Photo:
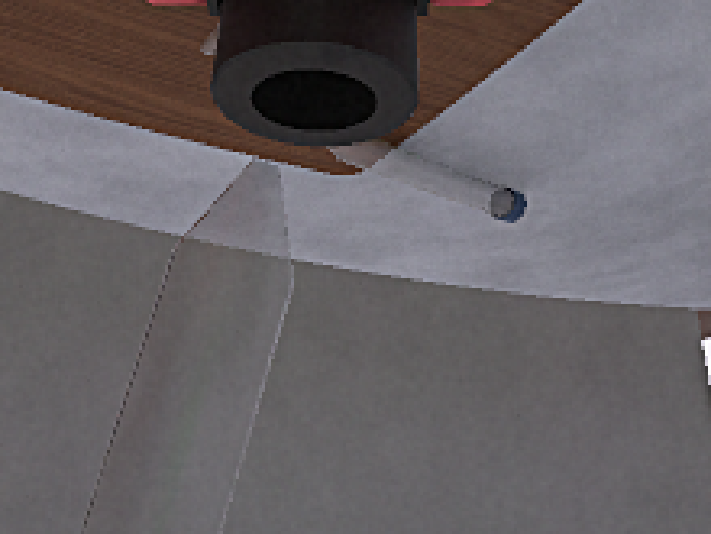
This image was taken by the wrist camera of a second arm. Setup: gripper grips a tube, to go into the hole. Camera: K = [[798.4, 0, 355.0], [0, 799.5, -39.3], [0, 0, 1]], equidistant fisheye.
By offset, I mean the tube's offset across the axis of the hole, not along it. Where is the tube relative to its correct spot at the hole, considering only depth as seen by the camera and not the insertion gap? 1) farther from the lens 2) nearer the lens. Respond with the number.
1
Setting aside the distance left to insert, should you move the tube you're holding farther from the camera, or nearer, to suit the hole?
Nearer
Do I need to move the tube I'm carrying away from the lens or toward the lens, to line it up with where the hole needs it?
I need to move it toward the lens.
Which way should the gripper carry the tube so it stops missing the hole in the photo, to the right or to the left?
It should carry it to the right.
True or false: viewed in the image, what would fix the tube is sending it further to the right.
True
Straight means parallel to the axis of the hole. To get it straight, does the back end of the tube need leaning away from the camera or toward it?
Toward the camera
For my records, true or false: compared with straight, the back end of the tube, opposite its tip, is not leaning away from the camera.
False
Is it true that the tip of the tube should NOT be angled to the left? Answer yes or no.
no
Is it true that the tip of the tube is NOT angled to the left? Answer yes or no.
yes
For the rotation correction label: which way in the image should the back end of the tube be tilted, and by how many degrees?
Right, 13°
